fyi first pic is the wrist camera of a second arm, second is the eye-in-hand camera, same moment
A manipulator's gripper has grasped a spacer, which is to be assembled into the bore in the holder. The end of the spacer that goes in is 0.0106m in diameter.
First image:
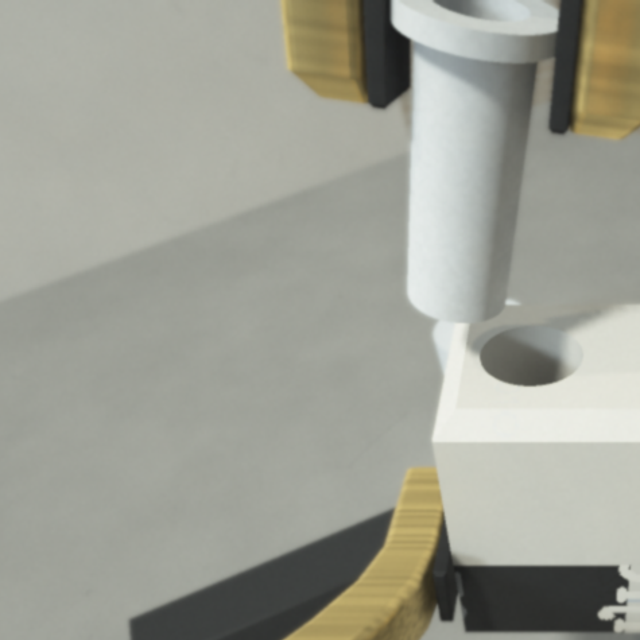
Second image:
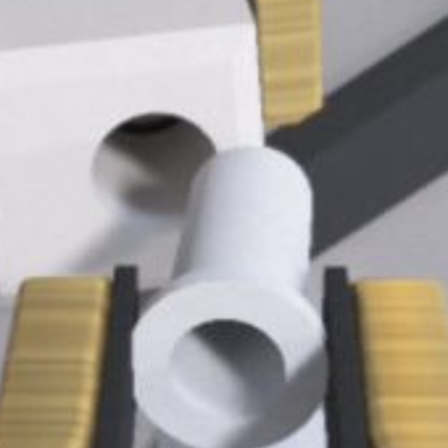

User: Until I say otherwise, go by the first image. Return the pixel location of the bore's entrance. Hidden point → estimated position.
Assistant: (531, 354)
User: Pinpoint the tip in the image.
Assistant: (457, 295)
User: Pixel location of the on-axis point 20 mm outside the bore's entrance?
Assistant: (524, 181)
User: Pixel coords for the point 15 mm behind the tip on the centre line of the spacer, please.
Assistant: (468, 156)
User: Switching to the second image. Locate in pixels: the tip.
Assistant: (250, 201)
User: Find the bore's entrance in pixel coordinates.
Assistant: (156, 172)
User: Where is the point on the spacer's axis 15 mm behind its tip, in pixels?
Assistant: (239, 284)
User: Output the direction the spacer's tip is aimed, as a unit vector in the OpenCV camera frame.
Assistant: [0.11, -0.48, 0.87]
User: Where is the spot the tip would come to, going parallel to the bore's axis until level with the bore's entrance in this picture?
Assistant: (240, 166)
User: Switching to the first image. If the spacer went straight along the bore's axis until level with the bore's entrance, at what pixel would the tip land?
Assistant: (464, 353)
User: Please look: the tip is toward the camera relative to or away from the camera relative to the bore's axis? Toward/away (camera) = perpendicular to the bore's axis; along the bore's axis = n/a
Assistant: Away
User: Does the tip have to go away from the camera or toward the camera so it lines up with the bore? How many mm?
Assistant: 1 mm toward
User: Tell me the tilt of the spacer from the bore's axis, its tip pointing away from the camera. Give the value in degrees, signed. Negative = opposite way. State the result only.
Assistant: 2
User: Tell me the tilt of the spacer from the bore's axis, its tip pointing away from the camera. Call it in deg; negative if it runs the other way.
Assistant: 2
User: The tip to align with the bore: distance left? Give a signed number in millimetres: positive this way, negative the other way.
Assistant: -8
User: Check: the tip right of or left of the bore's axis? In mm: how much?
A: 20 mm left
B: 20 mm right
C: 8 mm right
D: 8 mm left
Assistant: D
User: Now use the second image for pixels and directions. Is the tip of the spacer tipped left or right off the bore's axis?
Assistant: Right
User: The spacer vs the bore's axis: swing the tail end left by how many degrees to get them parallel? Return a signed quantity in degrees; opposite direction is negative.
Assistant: -10
